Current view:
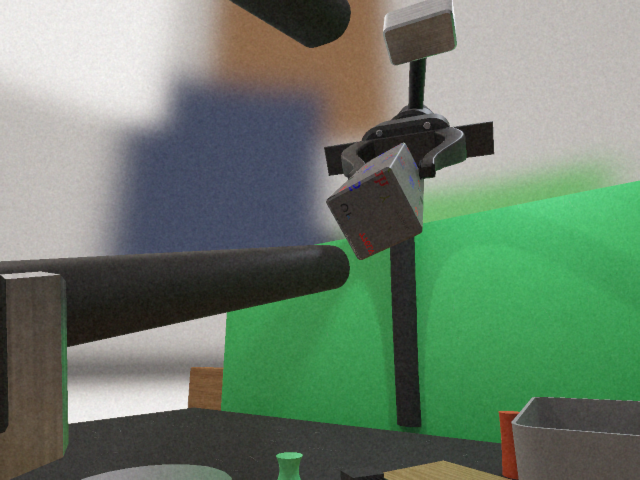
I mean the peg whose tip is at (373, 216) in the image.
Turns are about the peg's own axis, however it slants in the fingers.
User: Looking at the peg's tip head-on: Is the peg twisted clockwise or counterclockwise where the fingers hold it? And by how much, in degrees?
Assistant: Counterclockwise, 21°
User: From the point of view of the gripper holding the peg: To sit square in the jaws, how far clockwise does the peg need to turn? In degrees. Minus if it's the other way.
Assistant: -21
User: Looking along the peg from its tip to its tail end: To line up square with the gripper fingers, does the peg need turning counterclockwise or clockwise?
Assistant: Clockwise
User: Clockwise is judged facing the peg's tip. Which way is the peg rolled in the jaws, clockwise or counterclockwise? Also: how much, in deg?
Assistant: Counterclockwise, 21°
